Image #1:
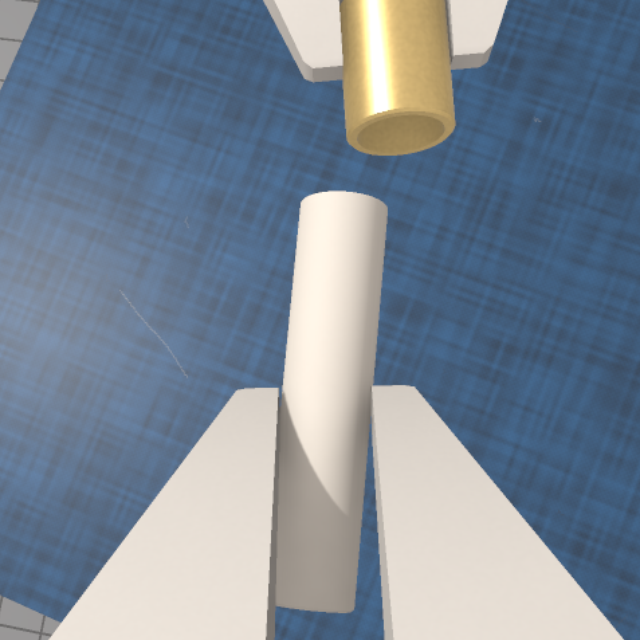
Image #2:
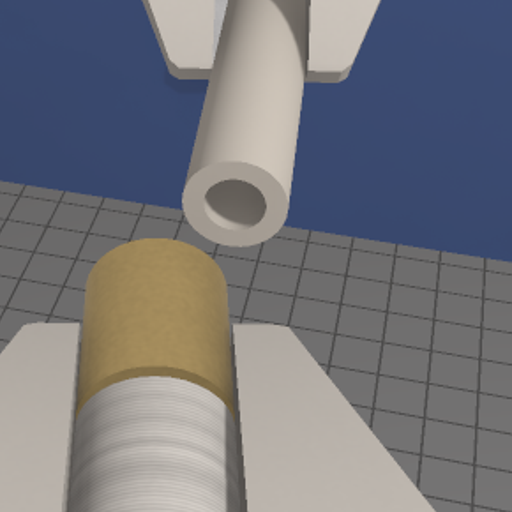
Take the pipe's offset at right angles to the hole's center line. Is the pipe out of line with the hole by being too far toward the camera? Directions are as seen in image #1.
Yes
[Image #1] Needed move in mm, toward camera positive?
-4.0 mm
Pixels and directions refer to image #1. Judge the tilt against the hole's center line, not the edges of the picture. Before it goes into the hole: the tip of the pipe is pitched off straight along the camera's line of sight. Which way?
Away from the lens
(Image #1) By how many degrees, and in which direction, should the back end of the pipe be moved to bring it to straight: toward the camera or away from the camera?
2°, away from the camera
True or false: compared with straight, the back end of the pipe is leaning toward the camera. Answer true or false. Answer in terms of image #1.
true
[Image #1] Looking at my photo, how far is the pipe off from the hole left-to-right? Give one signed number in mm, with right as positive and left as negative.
-8.7 mm
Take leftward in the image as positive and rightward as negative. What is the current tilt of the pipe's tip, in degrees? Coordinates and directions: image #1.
-9°
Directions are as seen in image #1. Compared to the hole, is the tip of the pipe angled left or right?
Right.
